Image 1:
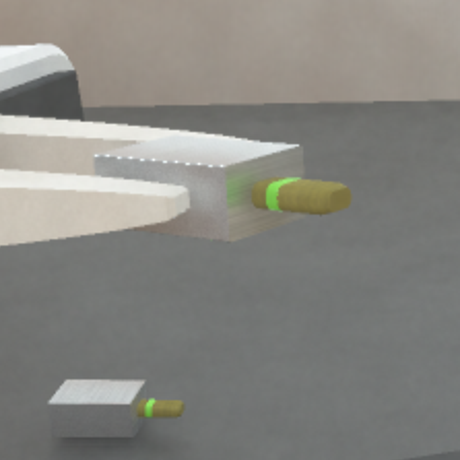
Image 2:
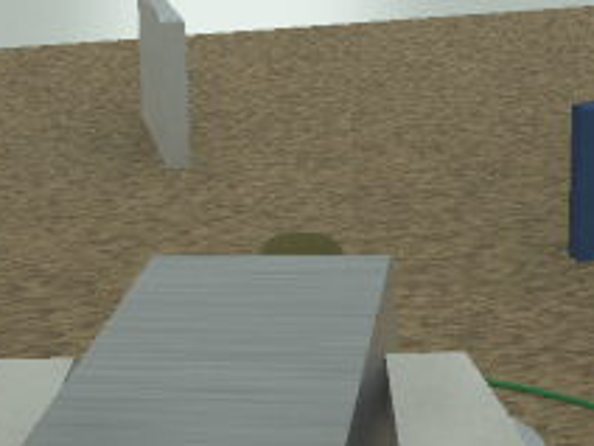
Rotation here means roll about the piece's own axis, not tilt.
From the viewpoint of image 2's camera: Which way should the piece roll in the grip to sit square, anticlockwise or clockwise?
Clockwise

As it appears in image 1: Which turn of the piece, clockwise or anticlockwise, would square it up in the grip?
Anticlockwise

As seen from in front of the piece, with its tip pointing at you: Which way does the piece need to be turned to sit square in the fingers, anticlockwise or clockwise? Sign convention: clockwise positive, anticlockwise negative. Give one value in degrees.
-4
